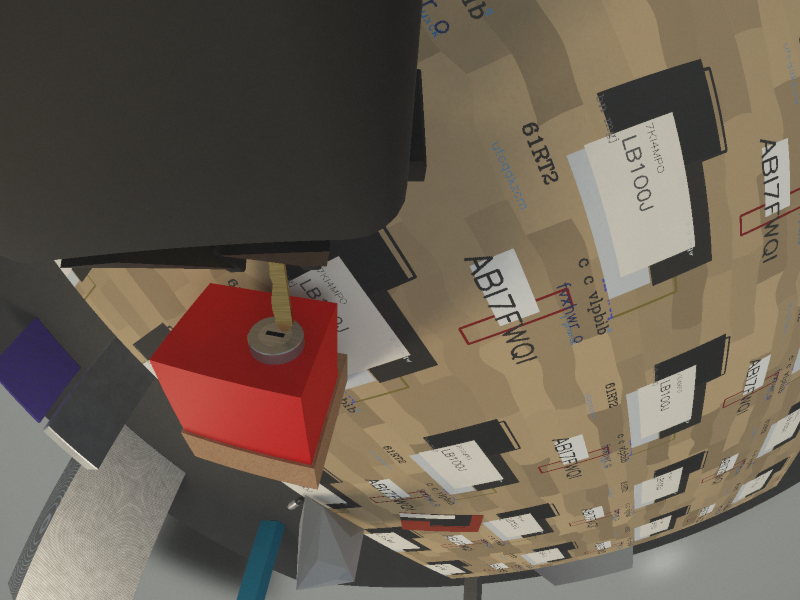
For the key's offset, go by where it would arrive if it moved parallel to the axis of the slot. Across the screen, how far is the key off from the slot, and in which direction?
4 mm to the right
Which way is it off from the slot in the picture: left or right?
Right
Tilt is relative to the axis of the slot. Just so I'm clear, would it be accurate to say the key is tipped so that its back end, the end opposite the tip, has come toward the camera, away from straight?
No
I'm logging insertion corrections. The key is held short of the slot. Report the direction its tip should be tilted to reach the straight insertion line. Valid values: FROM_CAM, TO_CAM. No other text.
FROM_CAM
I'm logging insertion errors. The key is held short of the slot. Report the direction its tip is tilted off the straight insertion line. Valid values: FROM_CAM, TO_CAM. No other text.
TO_CAM
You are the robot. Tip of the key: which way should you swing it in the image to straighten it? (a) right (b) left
b
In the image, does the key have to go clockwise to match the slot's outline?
Yes.
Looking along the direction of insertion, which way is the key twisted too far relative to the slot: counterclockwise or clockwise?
counterclockwise
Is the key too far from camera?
No
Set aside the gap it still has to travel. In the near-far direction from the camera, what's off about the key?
It's too near the camera.
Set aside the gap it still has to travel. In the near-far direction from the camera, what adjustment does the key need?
Move it farther from the camera.
